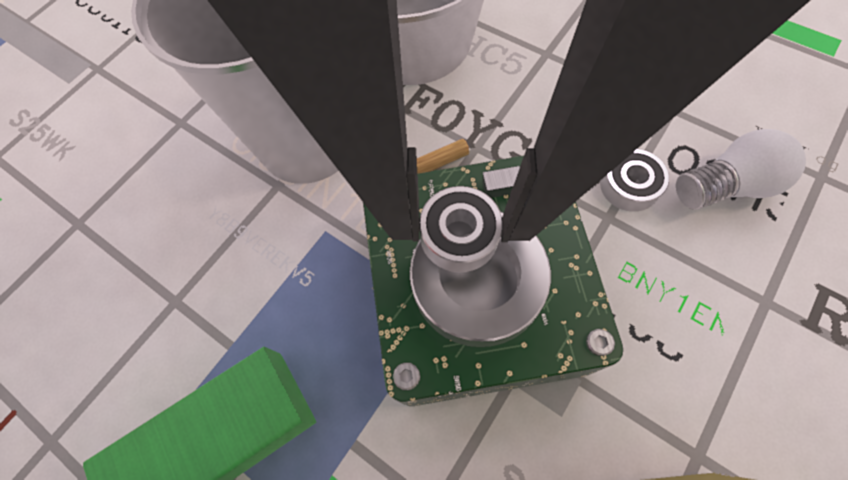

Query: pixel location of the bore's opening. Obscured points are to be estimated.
[479, 270]

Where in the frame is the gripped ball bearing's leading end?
[459, 234]

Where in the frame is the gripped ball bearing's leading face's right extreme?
[498, 238]

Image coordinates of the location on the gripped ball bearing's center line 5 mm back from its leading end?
[460, 226]

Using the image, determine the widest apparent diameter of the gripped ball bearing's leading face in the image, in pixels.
78

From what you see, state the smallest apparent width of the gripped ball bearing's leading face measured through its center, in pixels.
72

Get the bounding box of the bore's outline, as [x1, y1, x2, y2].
[438, 232, 521, 310]

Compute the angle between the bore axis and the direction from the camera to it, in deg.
19

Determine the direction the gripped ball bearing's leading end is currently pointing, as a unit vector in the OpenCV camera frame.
[0.01, 0.37, 0.93]

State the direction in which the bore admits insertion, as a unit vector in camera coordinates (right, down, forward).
[0.06, 0.38, 0.92]

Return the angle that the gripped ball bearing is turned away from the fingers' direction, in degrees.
0

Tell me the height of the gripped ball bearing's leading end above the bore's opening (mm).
2.1

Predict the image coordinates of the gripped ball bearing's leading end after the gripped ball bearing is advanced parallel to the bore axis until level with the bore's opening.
[459, 238]

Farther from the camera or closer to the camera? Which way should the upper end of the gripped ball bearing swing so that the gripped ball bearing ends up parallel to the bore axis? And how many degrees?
1 degree farther

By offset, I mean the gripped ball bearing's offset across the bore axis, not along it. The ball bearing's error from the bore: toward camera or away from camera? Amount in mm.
Away from camera, 8.0 mm.

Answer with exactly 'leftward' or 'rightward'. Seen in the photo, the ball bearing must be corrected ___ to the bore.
rightward

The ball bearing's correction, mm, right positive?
5.6 mm
